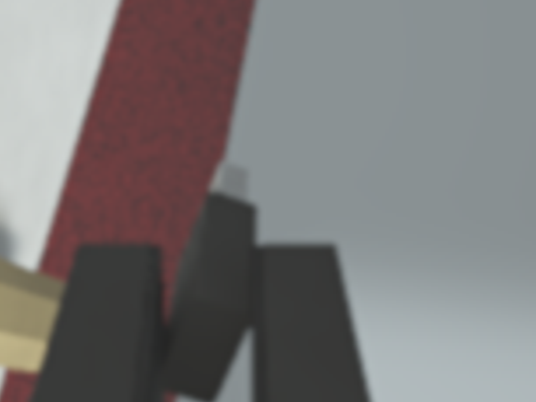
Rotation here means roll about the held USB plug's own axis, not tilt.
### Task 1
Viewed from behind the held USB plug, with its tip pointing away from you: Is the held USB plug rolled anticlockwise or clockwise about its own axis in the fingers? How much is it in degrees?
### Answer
Clockwise, 20 degrees

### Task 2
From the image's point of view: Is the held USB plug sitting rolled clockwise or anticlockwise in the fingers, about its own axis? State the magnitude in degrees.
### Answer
Clockwise, 20 degrees

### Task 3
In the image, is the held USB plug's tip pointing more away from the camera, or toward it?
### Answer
Away

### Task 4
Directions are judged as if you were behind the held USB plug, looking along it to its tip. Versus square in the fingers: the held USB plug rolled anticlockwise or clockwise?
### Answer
Clockwise

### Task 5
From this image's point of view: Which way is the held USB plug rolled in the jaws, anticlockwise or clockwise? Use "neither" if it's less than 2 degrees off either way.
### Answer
Clockwise
